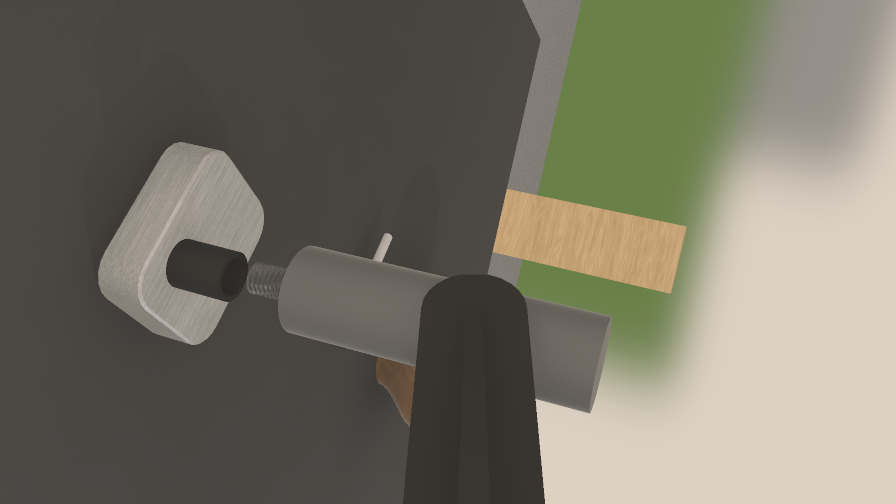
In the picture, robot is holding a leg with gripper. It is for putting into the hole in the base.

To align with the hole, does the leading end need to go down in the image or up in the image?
Down
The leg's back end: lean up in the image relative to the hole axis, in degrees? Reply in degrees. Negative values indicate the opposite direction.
1
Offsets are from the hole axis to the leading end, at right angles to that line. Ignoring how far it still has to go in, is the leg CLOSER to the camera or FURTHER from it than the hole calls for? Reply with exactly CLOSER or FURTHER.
FURTHER
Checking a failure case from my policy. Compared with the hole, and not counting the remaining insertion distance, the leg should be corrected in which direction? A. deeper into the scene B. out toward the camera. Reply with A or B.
B
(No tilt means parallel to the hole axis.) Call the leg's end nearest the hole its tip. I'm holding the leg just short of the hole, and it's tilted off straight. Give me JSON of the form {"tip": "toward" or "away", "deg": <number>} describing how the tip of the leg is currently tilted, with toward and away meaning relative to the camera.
{"tip": "away", "deg": 2}
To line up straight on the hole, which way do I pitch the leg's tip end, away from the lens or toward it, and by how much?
Toward the lens, 2°
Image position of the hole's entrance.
(233, 276)
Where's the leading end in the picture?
(255, 277)
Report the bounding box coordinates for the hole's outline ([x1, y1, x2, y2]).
[221, 257, 244, 296]
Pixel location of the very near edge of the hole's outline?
(223, 274)
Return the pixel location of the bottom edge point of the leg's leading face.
(250, 293)
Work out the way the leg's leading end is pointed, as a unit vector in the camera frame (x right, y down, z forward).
[-0.93, -0.21, 0.29]
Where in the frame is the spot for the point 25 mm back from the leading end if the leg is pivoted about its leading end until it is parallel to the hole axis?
(351, 303)
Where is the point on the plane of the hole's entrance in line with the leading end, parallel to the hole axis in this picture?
(245, 275)
